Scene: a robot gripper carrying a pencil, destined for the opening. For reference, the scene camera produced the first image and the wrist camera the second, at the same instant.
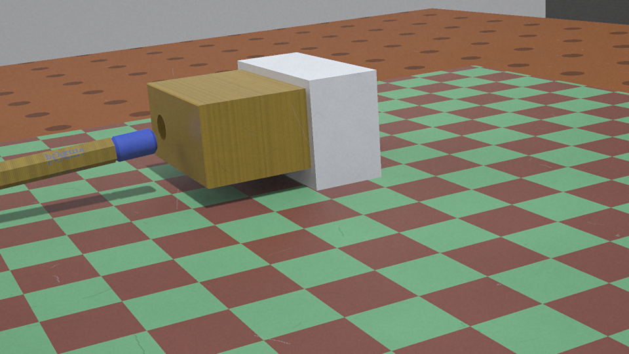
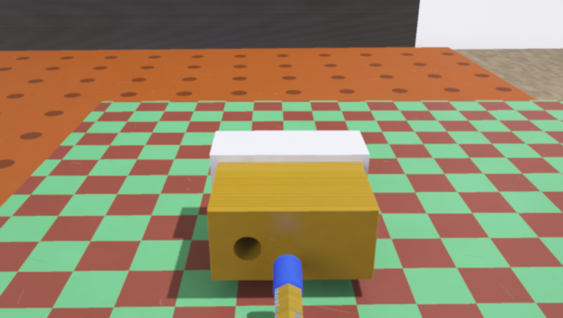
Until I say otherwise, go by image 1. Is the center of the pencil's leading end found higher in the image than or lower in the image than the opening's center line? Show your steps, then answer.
Leading end at x=154, y=140, opening at x=161, y=127
Gap along the axis ≈ 6.3 mm
Pushed straight in, it lands at x=173, y=137
Its miss has a component of 11.4 px down in the image
Scale that way ≈ 3.14 px/mm
Offset = 11.4 / 3.14 = 3.6 mm
So: lower
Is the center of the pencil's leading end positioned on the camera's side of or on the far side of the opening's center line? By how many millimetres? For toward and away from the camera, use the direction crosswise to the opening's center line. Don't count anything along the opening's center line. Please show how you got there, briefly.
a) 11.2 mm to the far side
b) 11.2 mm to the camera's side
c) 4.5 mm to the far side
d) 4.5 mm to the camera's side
Image 1: leading end at x=154, y=140, opening at x=161, y=127
Image 2: leading end at x=287, y=263, opening at x=247, y=248
Let g be the gap along the axis, d the offset away from image 1's camera, and s the offset downward in image 1
s ≈ 3.6 mm
In image 1 it looks 2.9 mm out along the axis: 0.96 g + 0.28 d = 2.9
In image 2 it looks 11.7 mm across the axis (right is positive): -0.95 d + 0.3 s = 11.7
Solving: g = 6.3 mm, d = -11.2 mm
So: b
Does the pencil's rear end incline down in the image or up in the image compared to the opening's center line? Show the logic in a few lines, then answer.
Leading end at x=154, y=140
30 mm back along its center line: x=57, y=162
If it were straight, that would be at x=57, y=157
The difference has a component of 5.4 px down in the image
At about 3.37 px/mm, that's 5.4 / 3.37 = 1.6 mm
Its rear end leans asin(1.6 / 30) = 3° that way, so its leading end points up in the image
So: down
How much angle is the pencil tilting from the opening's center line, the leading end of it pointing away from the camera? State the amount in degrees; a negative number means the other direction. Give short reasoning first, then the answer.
If it were straight, the pencil would be seen about 74° from end-on
It's seen about 76° from end-on
Its rear end leans 76 - 74 = 2° away from the camera, so its leading end points towards the camera
So: -2
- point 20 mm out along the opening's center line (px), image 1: x=100, y=137
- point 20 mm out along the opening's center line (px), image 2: x=244, y=291
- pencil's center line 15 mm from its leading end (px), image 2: x=288, y=299
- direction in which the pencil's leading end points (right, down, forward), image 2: [-0.01, -0.46, 0.89]
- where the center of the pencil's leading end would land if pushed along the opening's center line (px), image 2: x=286, y=251
